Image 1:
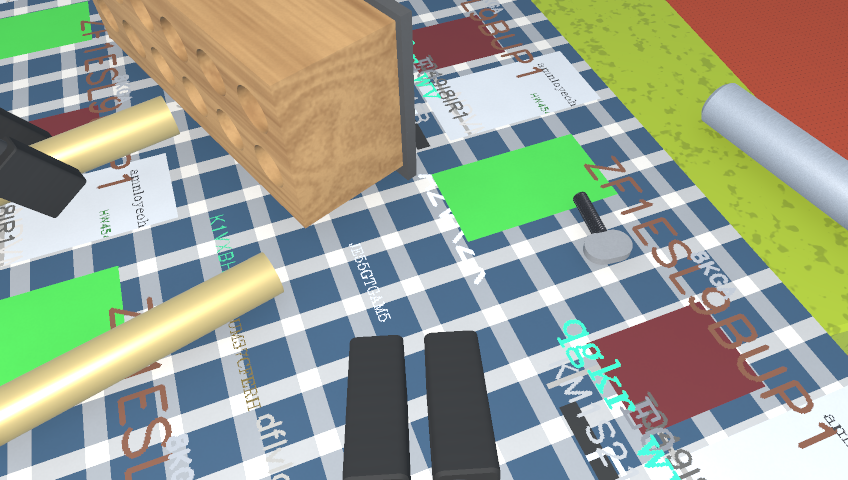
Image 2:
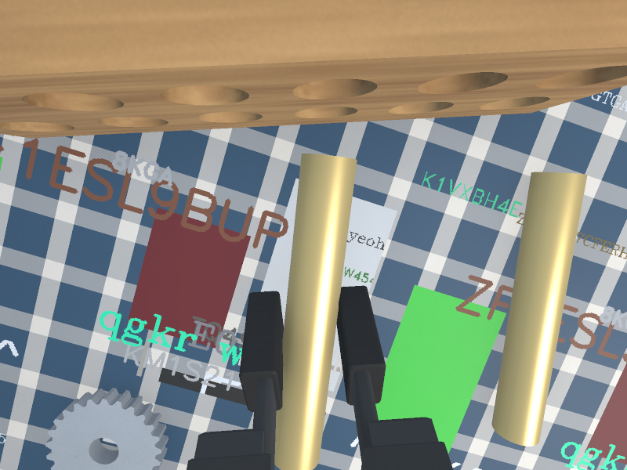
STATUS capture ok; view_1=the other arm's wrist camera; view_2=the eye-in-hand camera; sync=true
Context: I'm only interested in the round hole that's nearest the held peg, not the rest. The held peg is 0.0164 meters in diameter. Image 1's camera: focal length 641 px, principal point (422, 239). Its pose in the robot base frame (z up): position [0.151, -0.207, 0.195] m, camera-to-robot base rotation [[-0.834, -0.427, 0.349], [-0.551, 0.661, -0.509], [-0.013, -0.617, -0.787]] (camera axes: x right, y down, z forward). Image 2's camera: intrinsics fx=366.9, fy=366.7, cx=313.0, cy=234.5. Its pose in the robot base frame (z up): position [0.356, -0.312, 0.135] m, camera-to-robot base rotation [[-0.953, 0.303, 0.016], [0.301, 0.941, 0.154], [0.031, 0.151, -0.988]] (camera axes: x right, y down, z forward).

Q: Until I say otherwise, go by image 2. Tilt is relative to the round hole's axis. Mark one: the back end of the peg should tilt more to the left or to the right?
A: right

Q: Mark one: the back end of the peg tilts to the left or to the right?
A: left

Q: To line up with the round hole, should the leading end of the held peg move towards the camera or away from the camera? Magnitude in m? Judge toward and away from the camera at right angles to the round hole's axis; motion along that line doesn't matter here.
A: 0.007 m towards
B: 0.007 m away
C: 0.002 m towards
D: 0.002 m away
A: C

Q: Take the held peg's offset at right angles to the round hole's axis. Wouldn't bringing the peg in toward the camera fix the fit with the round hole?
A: Yes
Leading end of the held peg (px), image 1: (170, 114)
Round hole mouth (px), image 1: (195, 96)
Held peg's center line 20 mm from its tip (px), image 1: (121, 134)
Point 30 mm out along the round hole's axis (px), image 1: (126, 131)
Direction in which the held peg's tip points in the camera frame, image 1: [0.84, -0.44, 0.32]
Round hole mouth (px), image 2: (326, 112)
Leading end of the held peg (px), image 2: (329, 156)
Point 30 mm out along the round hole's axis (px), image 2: (330, 218)
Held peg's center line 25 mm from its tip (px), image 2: (319, 240)
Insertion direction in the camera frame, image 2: [-0.05, -0.99, -0.15]
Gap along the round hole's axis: 0.012 m
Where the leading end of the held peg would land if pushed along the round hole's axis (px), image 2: (327, 114)
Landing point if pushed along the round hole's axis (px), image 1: (197, 101)
